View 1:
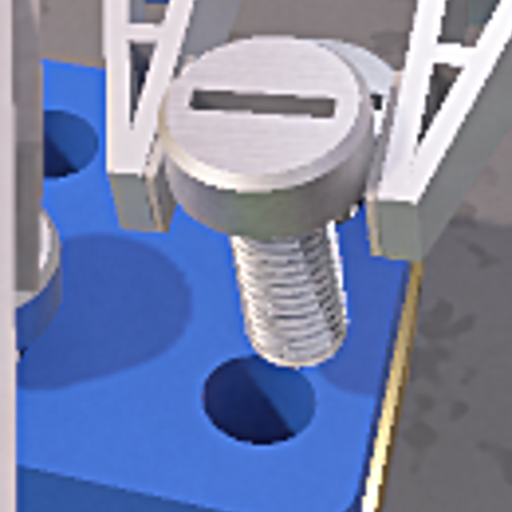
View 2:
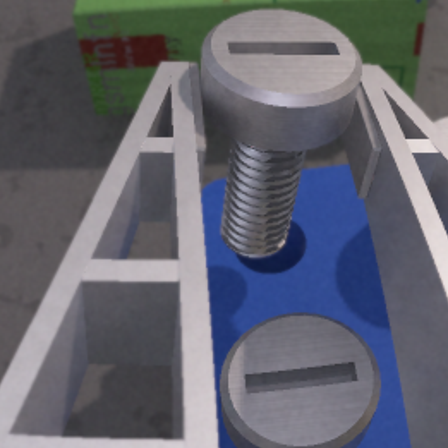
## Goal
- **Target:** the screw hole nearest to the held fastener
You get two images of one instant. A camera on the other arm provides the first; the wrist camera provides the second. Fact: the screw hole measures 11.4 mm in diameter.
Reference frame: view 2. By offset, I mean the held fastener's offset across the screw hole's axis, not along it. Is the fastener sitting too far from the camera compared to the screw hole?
No
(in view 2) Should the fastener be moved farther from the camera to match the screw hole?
Yes
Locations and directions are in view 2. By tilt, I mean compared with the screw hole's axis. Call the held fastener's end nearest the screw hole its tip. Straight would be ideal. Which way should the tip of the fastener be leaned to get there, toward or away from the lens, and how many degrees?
Away from the lens, 5°
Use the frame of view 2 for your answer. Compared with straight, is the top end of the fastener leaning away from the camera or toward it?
Away
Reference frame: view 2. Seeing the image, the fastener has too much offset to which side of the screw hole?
The left
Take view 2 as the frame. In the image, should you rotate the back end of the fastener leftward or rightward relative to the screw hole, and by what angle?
Leftward, 7°
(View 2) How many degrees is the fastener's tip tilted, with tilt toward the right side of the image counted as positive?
-7°
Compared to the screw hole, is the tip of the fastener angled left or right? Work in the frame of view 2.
Left.
